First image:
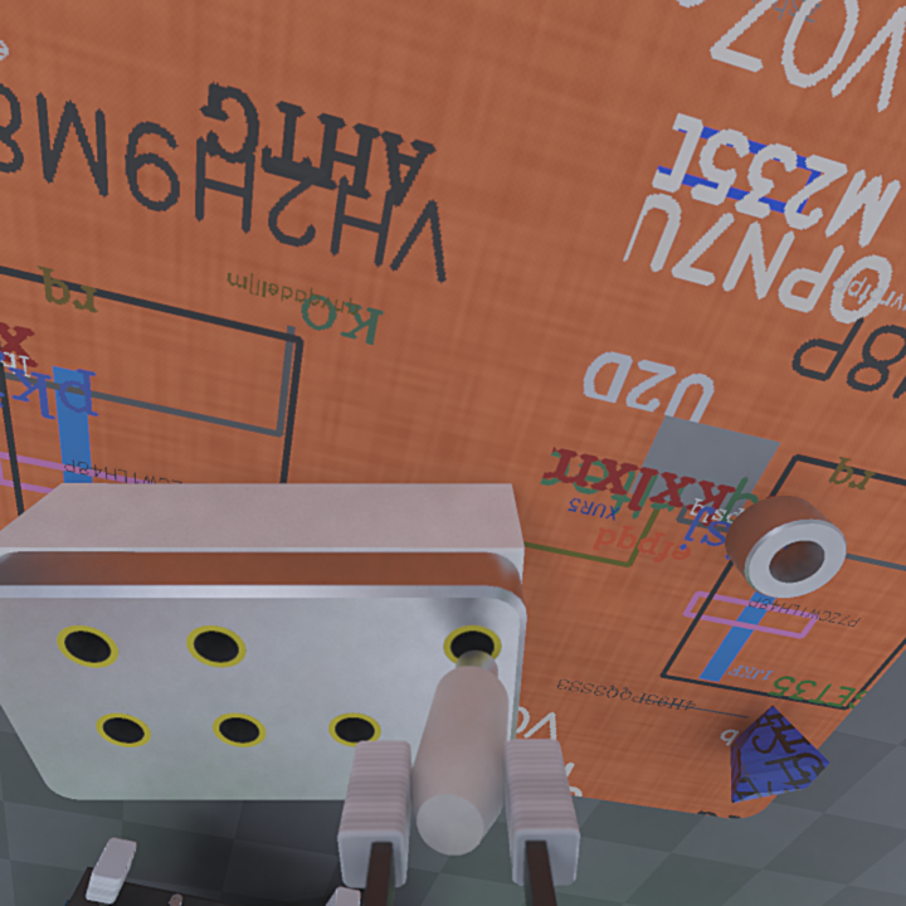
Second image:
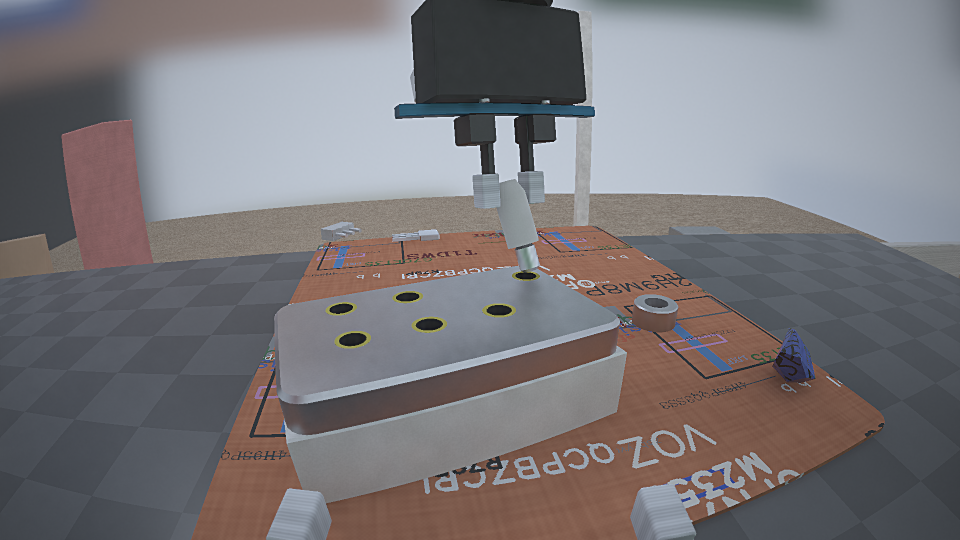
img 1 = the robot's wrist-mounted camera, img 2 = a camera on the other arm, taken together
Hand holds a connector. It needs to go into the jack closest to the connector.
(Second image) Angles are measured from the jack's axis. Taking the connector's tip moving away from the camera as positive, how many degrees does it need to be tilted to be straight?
13°

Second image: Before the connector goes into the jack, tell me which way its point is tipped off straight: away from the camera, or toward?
Toward

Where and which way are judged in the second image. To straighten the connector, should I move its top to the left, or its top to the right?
Top to the right

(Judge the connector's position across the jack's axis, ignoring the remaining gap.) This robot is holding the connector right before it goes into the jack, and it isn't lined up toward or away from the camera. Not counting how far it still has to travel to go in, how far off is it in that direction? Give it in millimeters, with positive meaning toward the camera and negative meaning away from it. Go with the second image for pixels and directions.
+2 mm

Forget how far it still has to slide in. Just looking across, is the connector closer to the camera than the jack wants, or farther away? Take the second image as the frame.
closer

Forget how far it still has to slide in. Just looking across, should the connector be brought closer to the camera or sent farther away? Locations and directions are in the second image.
farther away

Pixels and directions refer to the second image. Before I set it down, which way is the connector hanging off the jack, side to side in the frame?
Right

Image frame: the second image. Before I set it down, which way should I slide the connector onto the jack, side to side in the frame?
Left

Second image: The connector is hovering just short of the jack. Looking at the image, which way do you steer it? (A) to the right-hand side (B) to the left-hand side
B
